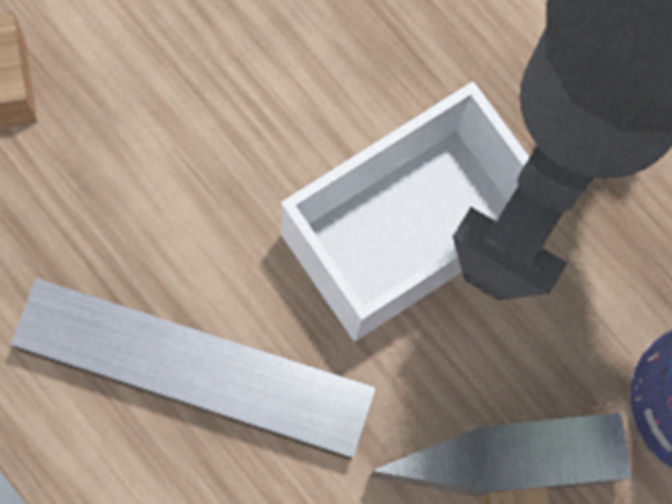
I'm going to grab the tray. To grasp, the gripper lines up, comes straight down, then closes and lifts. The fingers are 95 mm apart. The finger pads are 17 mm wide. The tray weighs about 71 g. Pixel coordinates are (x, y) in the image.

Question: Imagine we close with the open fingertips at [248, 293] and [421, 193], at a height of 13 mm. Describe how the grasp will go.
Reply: It's held firmly, and lifts cleanly.
